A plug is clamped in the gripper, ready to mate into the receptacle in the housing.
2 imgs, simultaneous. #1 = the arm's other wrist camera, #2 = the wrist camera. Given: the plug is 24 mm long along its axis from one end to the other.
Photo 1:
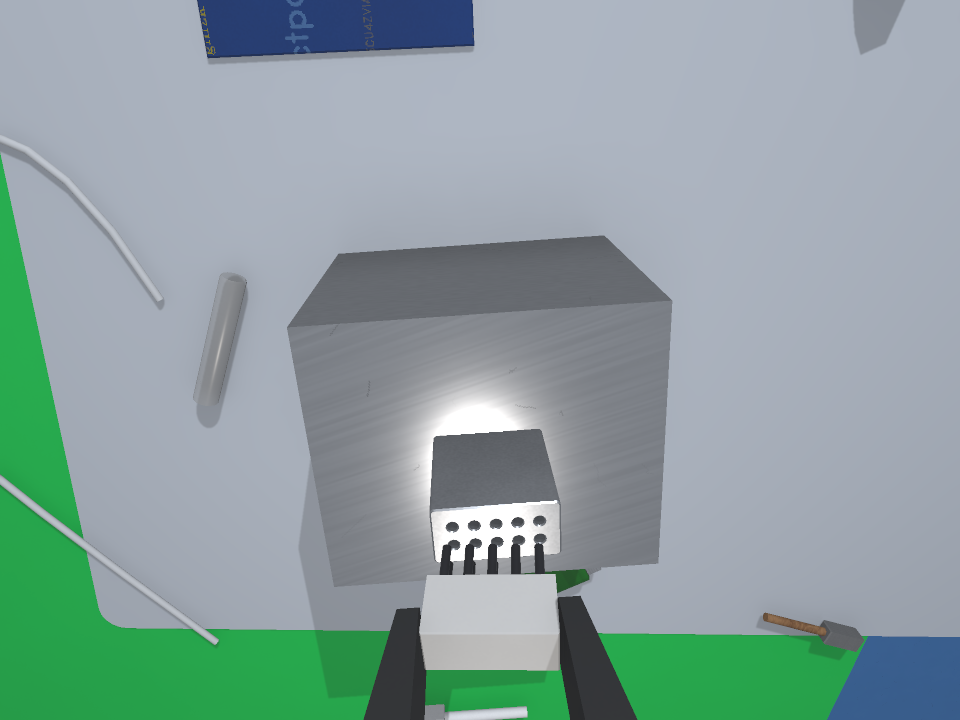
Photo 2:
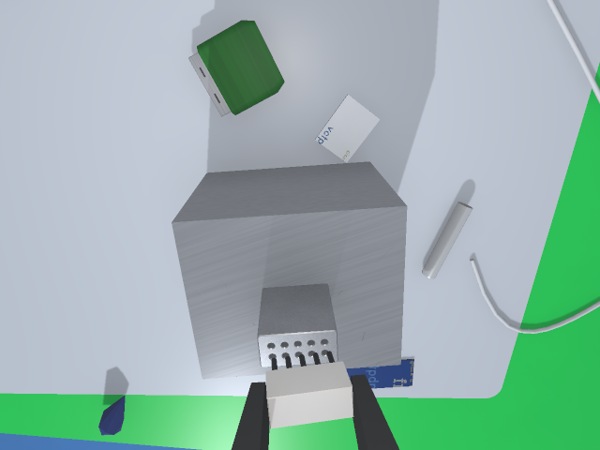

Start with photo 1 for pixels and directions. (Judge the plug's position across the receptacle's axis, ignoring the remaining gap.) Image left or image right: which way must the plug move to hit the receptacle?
Image right
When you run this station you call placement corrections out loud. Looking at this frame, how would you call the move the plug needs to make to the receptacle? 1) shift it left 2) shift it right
2
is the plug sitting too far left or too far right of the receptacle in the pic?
too far left
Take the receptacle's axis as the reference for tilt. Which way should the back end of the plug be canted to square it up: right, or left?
It should be canted right.
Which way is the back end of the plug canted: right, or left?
It's canted left.
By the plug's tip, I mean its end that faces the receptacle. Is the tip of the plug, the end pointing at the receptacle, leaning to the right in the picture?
Yes
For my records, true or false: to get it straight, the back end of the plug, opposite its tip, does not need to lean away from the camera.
True
